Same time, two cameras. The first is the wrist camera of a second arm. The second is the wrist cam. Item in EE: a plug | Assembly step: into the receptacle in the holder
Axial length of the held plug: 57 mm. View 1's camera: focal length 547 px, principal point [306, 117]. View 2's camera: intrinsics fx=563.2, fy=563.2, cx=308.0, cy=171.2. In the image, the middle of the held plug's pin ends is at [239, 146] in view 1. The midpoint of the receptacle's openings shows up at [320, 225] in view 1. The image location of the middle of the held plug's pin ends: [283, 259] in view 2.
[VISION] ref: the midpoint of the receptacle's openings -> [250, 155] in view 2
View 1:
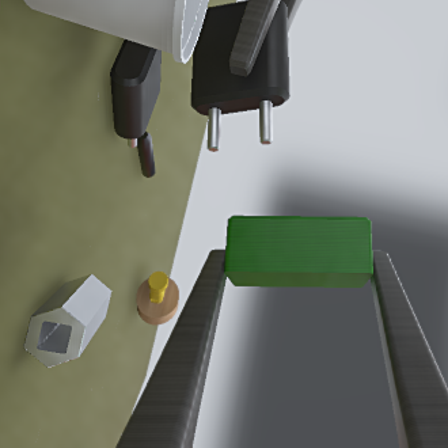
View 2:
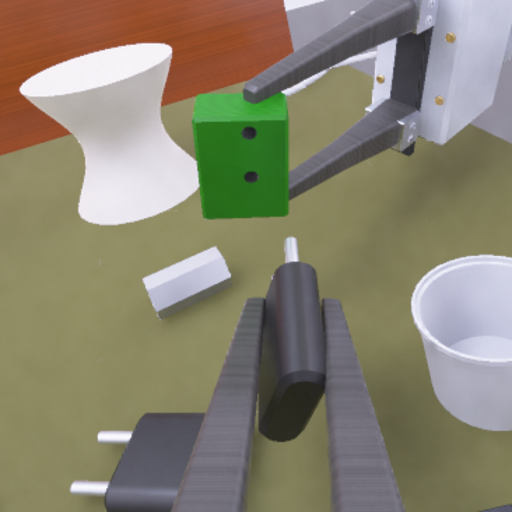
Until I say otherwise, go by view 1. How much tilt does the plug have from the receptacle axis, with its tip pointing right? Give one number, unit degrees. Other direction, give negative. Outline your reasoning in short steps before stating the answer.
Tip at [239, 146]
50 mm back along its center line: [240, 24]
If it were straight, that would be at [247, 24]
The difference has a component of 6.8 px left
At about 2.64 px/mm, that's 6.8 / 2.64 = 2.6 mm
Its rear end leans asin(2.6 / 50) = 3° that way, so its tip points right
Answer: 3
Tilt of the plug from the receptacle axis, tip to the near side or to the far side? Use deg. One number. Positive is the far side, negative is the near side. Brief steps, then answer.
Tip at [239, 146]
50 mm back along its center line: [240, 24]
If it were straight, that would be at [247, 24]
The difference has a component of 0.6 px to the far side
At about 1.51 px/mm, that's 0.6 / 1.51 = 0.4 mm
Its rear end leans asin(0.4 / 50) = 0° that way
Answer: 0
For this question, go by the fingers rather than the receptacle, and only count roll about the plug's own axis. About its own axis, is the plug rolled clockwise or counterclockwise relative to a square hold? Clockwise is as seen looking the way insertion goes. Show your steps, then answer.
Across its tip, its midline runs from [207, 150] to [272, 142]
Square in the fingers, that would run from [205, 147] to [273, 145]
So it's rolled about 14° clockwise
Answer: clockwise
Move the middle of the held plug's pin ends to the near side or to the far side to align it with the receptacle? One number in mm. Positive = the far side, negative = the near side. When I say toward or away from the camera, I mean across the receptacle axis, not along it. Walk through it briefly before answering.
View 1: tip at [239, 146], receptacle at [320, 225]
View 2: tip at [283, 259], receptacle at [250, 155]
Let g be the gap along the axis, d the offset away from view 1's camera, and s the offset to the right in view 1
s ≈ -28.4 mm
In view 1 it looks 26.5 mm out along the axis: 0.97 g - 0.23 d - 0.02 s = 26.5
In view 2 it looks 11.8 mm across the axis (right is positive): -1.0 d - 0.08 s = 11.8
Solving: g = 24.5 mm, d = -9.5 mm
Answer: 9.5
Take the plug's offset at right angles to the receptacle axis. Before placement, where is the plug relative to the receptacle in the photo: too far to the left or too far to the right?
It's too far to the left.
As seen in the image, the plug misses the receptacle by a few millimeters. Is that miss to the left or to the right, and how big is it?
To the left, 28.4 mm
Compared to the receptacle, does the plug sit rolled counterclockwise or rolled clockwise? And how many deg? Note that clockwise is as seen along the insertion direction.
clockwise, 14 degrees
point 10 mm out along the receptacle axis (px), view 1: [320, 197]
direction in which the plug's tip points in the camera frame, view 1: [0.04, 0.91, -0.42]
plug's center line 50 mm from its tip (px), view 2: [291, 389]
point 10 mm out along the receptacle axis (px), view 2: [250, 171]
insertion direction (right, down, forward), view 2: [-0.08, -0.58, 0.81]
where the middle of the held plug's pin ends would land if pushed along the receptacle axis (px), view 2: [280, 214]
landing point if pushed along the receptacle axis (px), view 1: [235, 216]
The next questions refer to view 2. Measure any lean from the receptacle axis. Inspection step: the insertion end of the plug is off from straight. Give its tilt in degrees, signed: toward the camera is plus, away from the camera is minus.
3°
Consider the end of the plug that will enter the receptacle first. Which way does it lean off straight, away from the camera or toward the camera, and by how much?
Toward the camera, 3°
